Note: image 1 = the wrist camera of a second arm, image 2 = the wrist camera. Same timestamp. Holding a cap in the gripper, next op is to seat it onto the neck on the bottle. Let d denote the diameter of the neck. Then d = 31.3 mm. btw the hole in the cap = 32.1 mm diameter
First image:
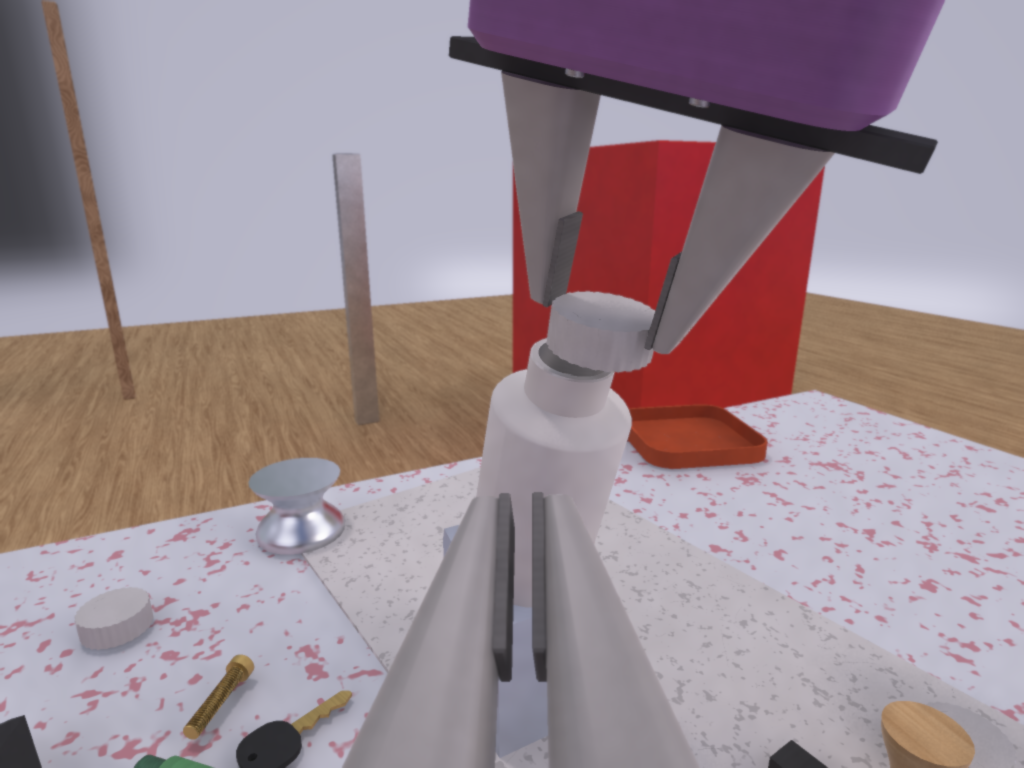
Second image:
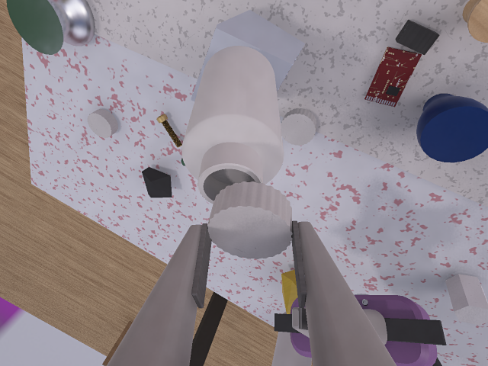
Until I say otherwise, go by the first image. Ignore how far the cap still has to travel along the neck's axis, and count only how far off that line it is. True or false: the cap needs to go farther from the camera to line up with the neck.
True
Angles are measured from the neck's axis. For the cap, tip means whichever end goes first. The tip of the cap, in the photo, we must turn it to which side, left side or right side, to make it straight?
left
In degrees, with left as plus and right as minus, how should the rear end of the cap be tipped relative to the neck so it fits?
-3°
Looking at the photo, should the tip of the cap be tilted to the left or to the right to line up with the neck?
To the left.
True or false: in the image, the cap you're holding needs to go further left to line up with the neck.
True
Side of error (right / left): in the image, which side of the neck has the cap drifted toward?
Right
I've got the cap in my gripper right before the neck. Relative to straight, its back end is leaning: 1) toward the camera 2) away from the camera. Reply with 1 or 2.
2
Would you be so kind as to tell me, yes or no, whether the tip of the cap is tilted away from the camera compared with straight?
No
